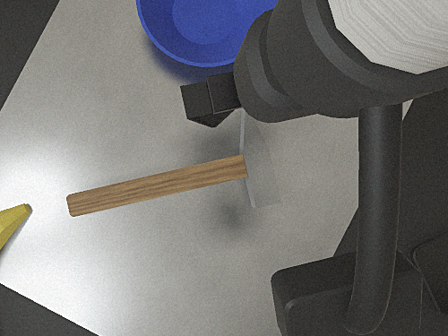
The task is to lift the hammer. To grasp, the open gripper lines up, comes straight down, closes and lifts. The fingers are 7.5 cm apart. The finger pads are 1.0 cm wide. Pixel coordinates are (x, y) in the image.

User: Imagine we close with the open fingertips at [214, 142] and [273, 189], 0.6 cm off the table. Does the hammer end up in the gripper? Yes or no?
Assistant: No
